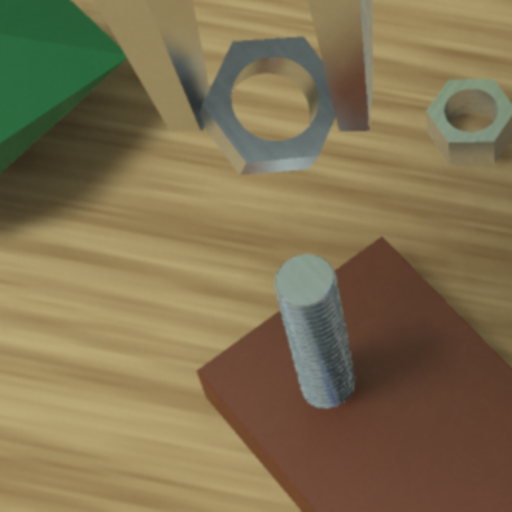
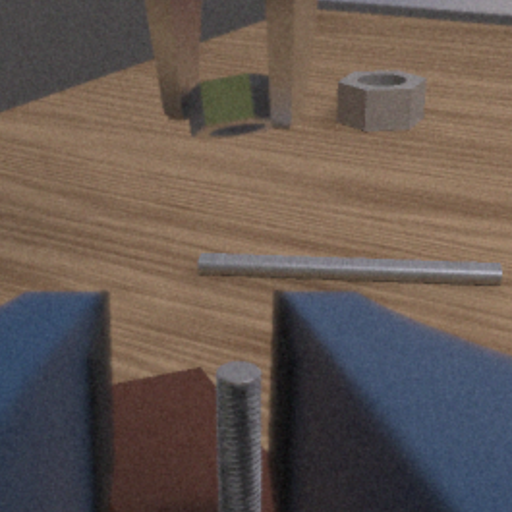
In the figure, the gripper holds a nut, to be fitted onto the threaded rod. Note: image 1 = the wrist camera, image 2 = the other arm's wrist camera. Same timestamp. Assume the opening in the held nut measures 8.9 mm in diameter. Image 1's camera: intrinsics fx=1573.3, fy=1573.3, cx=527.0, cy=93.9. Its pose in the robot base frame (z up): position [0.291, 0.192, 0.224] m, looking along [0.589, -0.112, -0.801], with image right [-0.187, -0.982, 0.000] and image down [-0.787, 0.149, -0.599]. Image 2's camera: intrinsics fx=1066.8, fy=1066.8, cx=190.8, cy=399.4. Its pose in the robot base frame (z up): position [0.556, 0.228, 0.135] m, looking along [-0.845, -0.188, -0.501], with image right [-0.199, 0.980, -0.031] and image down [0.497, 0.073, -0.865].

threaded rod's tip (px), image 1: (304, 278)
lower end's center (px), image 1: (268, 113)
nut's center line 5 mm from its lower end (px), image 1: (273, 102)
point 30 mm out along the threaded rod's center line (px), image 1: (274, 145)
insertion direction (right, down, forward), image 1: [0.00, 0.60, 0.80]
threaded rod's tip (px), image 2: (238, 371)
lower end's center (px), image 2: (237, 130)
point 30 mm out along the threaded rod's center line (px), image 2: (236, 203)
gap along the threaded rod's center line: 40.6 mm
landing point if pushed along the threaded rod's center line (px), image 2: (239, 361)
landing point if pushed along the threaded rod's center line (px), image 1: (310, 301)
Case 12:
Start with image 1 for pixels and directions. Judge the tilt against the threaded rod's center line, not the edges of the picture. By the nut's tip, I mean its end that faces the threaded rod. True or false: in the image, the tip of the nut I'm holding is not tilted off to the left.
False
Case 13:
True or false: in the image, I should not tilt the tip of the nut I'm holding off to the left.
True
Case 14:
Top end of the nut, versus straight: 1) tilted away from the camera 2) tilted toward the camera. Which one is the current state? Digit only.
2
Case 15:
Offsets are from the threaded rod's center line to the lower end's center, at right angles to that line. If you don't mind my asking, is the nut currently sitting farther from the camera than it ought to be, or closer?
closer
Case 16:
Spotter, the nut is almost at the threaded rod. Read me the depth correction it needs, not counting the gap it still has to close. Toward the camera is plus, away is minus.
-3.5 mm
